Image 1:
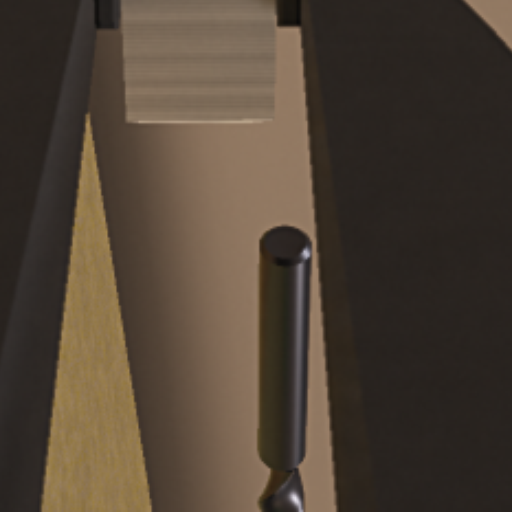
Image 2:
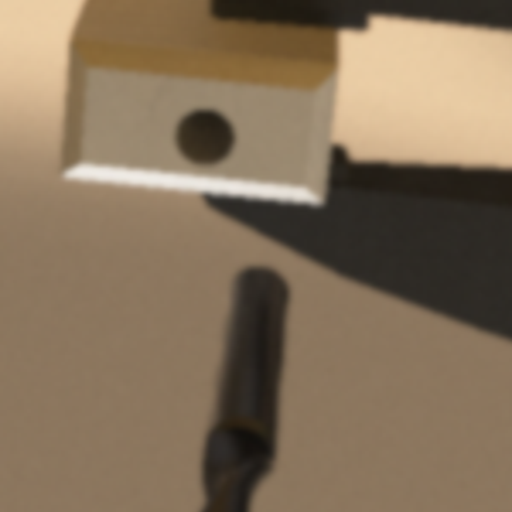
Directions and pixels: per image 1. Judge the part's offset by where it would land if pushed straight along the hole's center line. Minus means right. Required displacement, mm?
8.6 mm
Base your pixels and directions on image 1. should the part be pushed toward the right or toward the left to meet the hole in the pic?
toward the left
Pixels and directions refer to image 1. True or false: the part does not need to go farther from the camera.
False
